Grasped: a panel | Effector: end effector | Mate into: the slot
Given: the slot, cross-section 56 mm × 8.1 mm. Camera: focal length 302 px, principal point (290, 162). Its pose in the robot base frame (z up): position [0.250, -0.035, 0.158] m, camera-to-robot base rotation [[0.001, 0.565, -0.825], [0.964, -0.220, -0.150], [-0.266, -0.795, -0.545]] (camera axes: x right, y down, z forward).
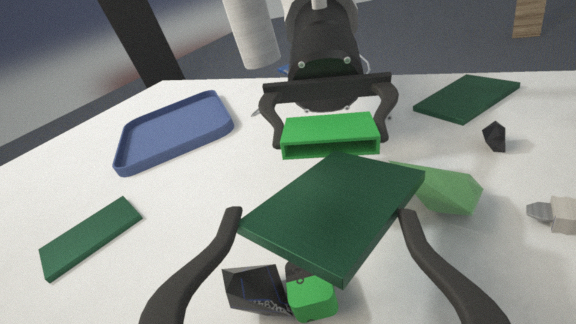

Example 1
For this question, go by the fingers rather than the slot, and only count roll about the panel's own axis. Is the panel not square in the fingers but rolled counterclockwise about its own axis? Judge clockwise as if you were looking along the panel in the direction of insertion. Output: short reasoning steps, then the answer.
Across its tip, its midline runs from (334, 154) to (425, 175)
Square in the fingers, that would run from (334, 151) to (424, 179)
So it's rolled about 4° counterclockwise
Answer: yes
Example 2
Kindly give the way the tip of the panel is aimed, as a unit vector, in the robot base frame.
[-0.78, 0.60, -0.20]
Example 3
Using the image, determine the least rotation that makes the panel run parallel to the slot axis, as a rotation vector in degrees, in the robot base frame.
[-3, 7, 34]
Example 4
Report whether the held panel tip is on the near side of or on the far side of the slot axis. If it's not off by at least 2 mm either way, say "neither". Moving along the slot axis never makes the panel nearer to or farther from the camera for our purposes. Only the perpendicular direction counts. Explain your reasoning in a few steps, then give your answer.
Tip at (375, 164), slot at (329, 148)
Gap along the axis ≈ 16.3 mm
Pushed straight in, it lands at (371, 151)
Its miss has a component of 10.9 px to the far side
Scale that way ≈ 1.45 px/mm
Offset = 10.9 / 1.45 = 7.5 mm
Answer: far side
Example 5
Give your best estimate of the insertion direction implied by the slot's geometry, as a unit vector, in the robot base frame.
[-0.99, 0.05, -0.11]
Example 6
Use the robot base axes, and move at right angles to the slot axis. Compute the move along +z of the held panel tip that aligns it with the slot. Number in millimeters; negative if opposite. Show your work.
Move right ≈ -24.2 mm, along [0.05, 1.00, 0.01]
Move to the far side ≈ -7.5 mm, along [0.11, 0.00, -0.99]
z: -24.2 × 0.01 + -7.5 × -0.99 = 7.2 mm
Answer: 7.2
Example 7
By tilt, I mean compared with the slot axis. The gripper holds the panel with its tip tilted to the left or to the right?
The tip is tilted to the right.
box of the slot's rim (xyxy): [283, 139, 376, 157]
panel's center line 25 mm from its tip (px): (354, 184)
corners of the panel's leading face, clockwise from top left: (334, 150), (425, 170), (424, 180), (335, 158)
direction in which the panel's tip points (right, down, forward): [0.63, -0.41, 0.66]
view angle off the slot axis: 27 degrees
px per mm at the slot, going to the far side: 1.5
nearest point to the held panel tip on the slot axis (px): (330, 161)
